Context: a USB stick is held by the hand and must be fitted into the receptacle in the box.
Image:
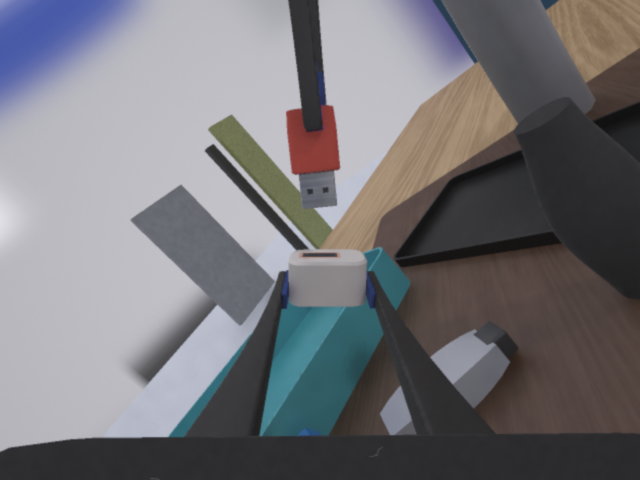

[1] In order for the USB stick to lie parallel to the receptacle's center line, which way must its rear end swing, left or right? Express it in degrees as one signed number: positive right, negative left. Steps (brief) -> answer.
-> Tip at [320, 207]
20 mm back along its center line: [313, 148]
If it were straight, that would be at [320, 147]
The difference has a component of 6.2 px left
At about 2.98 px/mm, that's 6.2 / 2.98 = 2.1 mm
Its rear end leans asin(2.1 / 20) = 6° that way, so its tip points right
Final answer: 6

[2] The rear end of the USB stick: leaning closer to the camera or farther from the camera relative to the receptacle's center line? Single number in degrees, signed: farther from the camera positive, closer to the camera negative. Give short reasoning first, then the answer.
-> If it were straight, the USB stick would be seen about 81° from end-on
It's seen about 87° from end-on
Its rear end leans 87 - 81 = 6° farther from the camera, so its tip points closer to the camera
Final answer: 6

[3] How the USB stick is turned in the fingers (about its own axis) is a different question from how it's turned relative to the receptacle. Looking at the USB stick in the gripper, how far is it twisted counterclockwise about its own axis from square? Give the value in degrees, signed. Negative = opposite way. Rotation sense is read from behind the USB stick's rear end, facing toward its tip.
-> 5

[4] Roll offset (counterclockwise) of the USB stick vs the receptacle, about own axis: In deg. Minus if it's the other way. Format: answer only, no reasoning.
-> -4
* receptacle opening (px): [319, 255]
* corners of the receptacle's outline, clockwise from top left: [302, 253], [336, 253], [337, 257], [302, 257]
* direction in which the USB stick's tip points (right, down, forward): [0.10, 0.98, 0.15]
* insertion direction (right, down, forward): [0.00, 0.97, 0.25]
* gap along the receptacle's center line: 17.9 mm
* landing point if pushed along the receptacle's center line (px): [320, 256]
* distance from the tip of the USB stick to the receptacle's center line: 1.7 mm
